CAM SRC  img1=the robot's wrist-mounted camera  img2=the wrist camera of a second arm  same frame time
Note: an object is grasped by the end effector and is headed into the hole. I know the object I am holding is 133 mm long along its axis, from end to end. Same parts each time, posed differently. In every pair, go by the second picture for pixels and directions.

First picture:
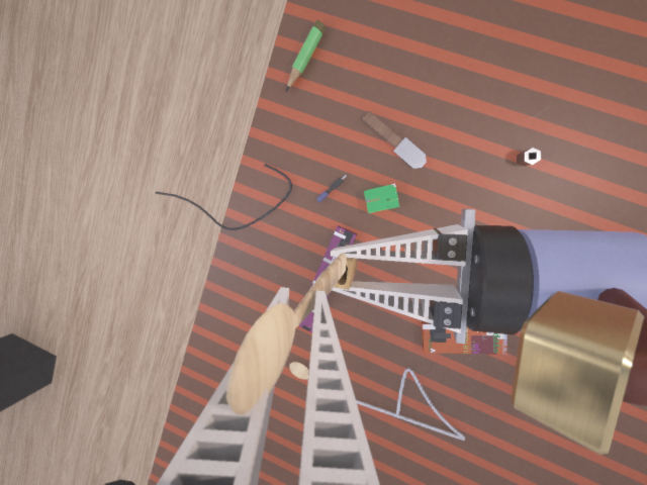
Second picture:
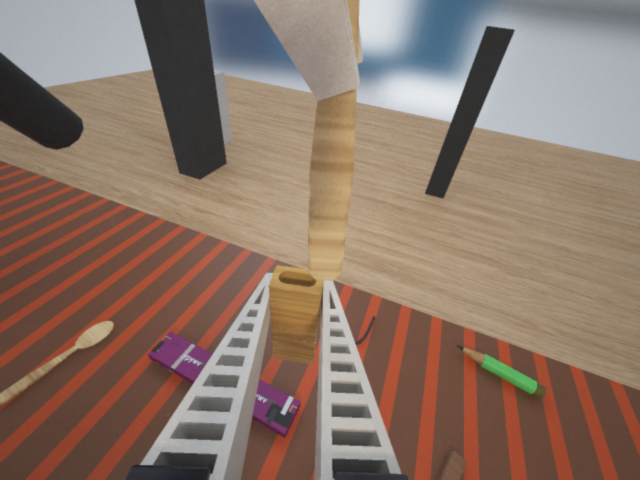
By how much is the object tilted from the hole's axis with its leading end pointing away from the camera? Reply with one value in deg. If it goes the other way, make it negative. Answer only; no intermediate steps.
-4.4

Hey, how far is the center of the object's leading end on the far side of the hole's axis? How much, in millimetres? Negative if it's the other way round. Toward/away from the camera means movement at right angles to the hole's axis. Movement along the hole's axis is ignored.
-1.5

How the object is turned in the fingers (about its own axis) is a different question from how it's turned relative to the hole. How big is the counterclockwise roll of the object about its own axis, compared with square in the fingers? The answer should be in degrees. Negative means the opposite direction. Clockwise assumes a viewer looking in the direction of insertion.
5.7

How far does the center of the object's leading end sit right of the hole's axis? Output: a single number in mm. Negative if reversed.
10.6

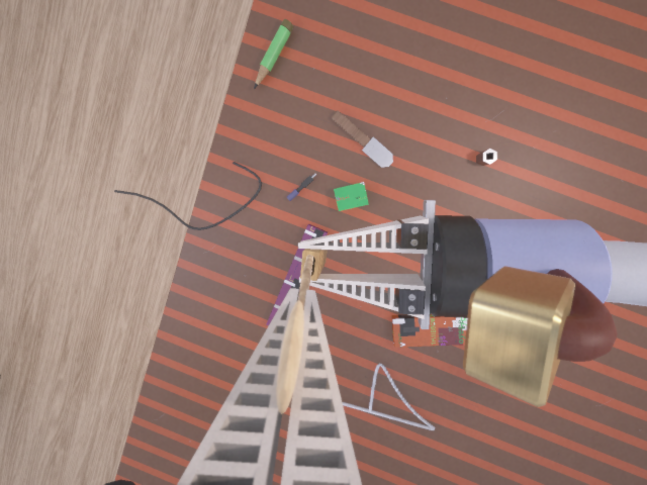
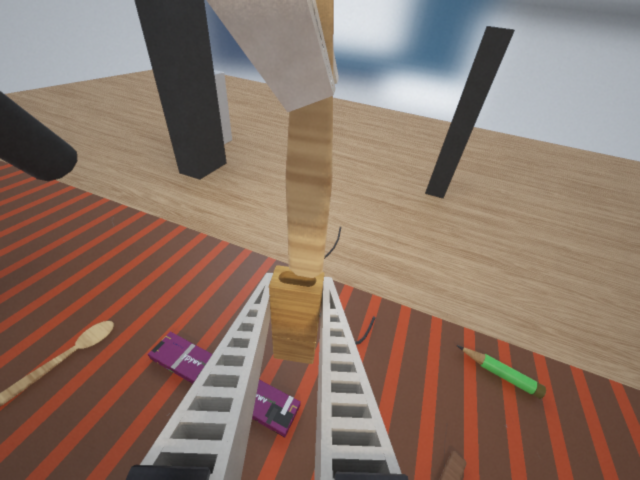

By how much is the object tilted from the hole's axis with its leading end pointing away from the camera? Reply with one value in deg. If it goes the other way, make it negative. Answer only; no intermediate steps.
6.7

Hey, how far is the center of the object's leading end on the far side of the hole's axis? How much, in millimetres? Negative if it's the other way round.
-0.4

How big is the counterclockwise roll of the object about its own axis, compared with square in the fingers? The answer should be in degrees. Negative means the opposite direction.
-1.8

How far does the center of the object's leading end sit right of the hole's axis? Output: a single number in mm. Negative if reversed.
3.2
